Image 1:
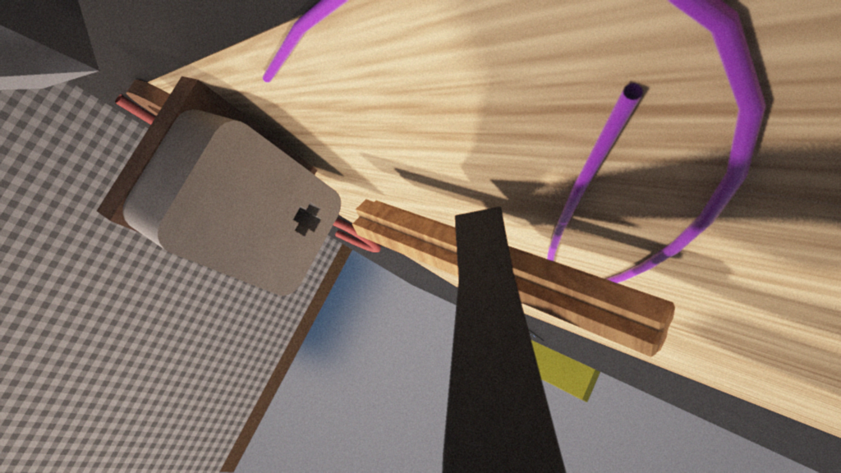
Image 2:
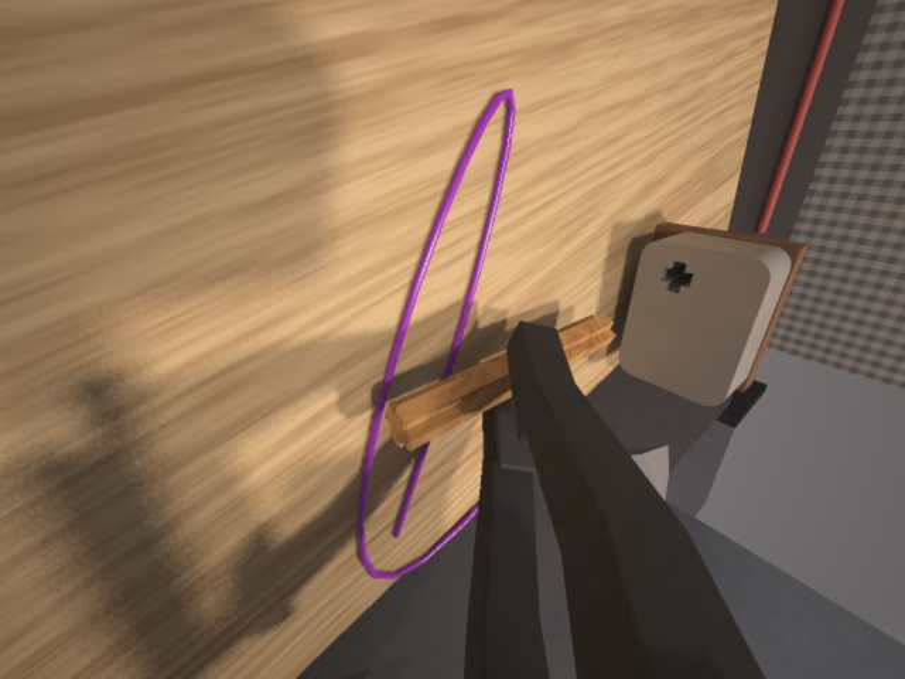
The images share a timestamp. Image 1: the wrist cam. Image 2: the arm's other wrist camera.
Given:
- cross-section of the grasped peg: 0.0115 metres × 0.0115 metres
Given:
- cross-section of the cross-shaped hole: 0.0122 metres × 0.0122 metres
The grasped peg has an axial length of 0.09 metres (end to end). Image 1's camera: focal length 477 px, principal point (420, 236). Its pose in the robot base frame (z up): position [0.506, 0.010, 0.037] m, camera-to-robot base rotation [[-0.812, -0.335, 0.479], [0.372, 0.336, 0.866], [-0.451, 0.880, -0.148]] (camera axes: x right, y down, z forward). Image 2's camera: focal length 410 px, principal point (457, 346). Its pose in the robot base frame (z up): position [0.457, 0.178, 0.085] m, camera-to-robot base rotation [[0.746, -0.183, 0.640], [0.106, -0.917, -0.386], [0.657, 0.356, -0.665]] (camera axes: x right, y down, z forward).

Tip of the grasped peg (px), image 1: (365, 216)
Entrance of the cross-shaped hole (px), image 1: (307, 219)
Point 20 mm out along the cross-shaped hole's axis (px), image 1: (342, 234)
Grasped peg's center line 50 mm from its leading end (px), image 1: (501, 268)
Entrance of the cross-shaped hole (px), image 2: (675, 277)
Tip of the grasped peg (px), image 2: (601, 328)
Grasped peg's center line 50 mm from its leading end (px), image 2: (508, 373)
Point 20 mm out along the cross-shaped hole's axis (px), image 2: (651, 287)
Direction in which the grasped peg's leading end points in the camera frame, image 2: [0.76, -0.29, 0.58]
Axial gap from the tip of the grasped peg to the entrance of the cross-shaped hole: 38 mm
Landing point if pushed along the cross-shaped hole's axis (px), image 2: (650, 304)
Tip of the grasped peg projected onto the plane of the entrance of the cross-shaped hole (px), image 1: (291, 188)
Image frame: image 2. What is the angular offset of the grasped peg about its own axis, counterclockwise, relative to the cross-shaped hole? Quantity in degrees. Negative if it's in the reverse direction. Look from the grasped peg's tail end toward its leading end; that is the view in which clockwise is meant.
-23
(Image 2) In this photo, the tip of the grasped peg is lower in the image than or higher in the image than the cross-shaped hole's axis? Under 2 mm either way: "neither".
Lower
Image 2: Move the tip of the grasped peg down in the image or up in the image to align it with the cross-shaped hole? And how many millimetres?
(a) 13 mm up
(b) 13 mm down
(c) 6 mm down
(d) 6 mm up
d
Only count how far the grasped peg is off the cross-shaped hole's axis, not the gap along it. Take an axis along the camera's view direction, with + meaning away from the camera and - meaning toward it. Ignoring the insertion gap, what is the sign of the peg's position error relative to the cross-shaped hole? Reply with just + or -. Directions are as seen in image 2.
+
